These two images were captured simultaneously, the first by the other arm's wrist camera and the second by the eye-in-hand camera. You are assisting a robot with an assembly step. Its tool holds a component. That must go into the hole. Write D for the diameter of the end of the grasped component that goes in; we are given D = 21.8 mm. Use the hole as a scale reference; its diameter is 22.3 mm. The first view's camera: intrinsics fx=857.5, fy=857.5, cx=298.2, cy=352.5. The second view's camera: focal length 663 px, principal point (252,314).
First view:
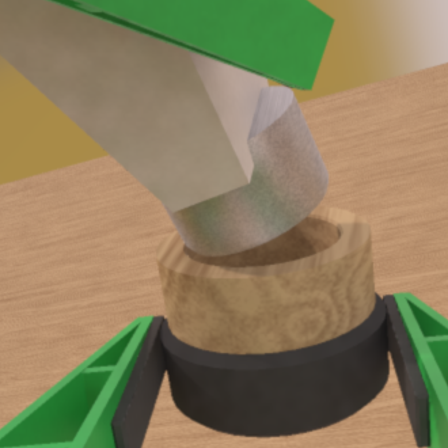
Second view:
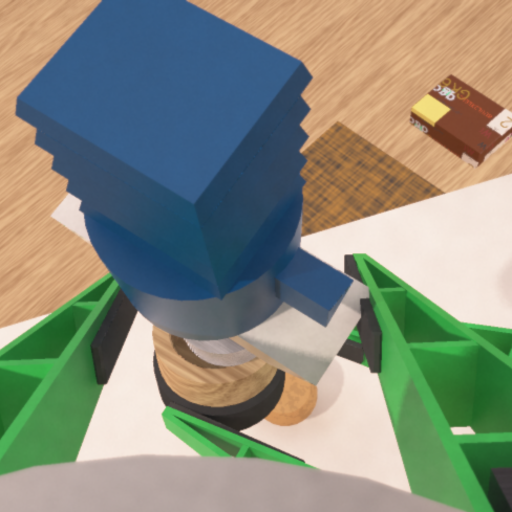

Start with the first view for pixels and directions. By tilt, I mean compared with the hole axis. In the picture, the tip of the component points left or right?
right
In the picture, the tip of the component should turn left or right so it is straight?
left
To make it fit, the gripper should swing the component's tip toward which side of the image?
Left
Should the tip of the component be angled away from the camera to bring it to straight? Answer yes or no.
no
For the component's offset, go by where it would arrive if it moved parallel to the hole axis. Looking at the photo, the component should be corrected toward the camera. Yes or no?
No
